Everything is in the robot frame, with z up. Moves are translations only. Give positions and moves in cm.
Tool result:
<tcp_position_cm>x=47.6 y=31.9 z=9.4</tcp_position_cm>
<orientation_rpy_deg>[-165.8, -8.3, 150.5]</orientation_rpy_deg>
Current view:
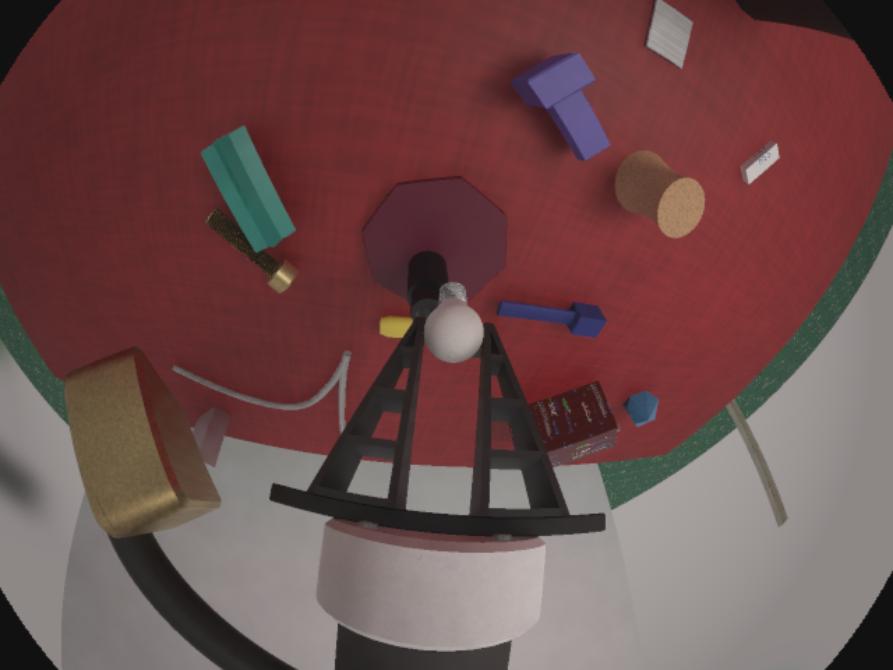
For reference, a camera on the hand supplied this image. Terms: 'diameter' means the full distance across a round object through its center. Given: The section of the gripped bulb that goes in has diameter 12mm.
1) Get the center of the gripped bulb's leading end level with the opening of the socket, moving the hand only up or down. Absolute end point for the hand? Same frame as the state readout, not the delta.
x=47.6 y=31.9 z=9.2
